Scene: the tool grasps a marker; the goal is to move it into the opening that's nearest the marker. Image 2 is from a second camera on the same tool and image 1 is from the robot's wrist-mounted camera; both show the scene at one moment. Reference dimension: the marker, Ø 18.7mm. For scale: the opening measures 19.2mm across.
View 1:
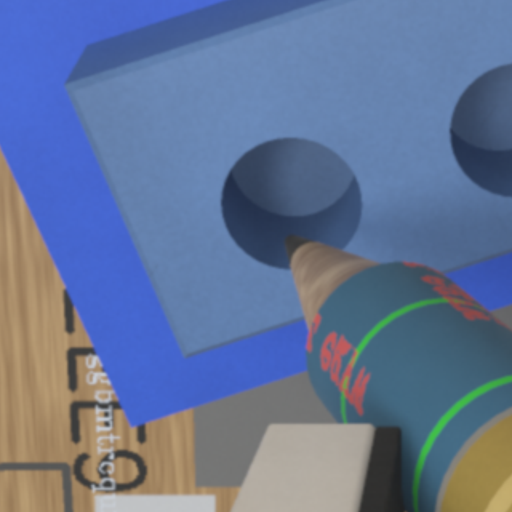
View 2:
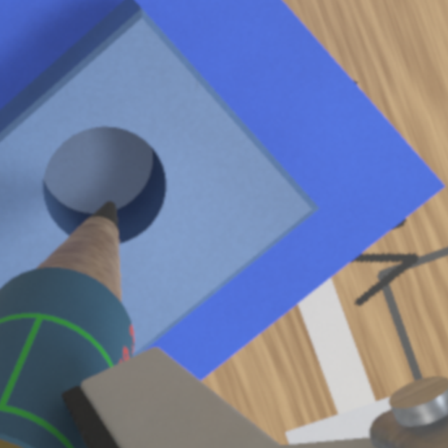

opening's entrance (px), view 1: (292, 204)
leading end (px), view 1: (291, 241)
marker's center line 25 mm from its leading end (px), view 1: (346, 299)
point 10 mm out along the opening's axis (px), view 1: (291, 229)
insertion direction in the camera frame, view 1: [-0.14, -0.40, 0.91]
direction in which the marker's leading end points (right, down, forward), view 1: [-0.40, -0.31, 0.86]
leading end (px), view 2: (110, 206)
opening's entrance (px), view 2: (104, 186)
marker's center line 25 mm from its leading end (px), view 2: (81, 278)
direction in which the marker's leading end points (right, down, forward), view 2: [0.32, -0.39, 0.87]
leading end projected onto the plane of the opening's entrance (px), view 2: (103, 186)
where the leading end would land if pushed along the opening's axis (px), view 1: (292, 205)
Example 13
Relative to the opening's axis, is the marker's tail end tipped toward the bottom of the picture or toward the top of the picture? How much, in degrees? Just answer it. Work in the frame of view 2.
10 degrees down
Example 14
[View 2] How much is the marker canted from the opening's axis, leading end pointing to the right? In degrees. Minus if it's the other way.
12
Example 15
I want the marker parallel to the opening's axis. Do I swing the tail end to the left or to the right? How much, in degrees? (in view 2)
12 degrees right
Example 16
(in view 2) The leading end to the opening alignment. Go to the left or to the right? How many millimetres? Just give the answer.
0 mm
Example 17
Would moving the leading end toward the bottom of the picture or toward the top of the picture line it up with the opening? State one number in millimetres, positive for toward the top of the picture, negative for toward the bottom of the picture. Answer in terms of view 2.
0
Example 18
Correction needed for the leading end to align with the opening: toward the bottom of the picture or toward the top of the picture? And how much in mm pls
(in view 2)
0 mm
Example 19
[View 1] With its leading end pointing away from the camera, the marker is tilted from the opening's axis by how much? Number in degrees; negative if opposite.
5
